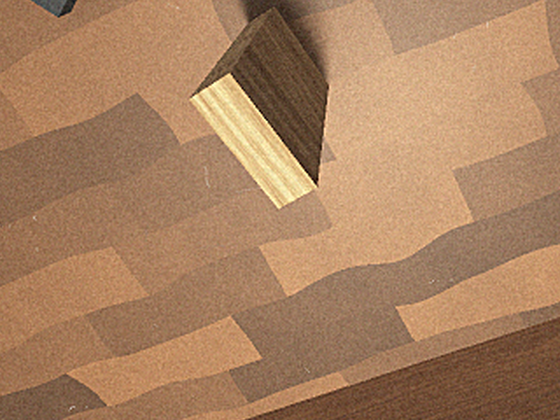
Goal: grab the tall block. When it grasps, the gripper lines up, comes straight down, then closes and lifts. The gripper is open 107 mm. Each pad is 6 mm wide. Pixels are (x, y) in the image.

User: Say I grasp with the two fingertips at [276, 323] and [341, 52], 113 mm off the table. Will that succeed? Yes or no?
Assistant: No
